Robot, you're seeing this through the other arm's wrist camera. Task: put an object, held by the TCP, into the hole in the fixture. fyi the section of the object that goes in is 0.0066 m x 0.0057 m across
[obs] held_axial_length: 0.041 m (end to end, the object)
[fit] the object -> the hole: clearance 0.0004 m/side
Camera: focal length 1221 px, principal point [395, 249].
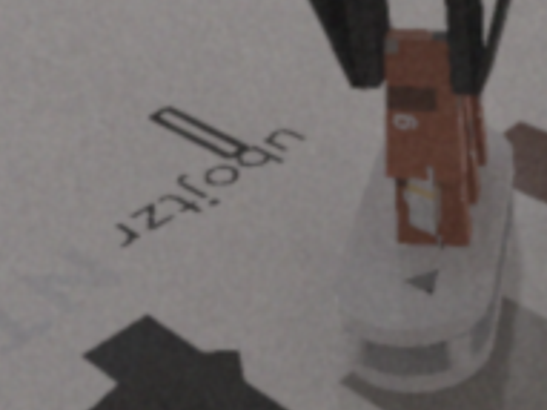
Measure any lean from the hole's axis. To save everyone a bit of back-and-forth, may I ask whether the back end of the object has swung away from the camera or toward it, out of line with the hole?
Away

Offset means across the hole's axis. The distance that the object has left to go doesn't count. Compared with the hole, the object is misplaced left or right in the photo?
Right

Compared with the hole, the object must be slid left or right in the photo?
Left

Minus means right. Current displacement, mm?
-2 mm

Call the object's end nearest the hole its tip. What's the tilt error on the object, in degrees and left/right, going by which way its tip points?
3° left

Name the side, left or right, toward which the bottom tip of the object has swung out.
left

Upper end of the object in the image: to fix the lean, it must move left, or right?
left

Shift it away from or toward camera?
Toward

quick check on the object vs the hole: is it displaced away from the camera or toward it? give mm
away from the camera, 5 mm
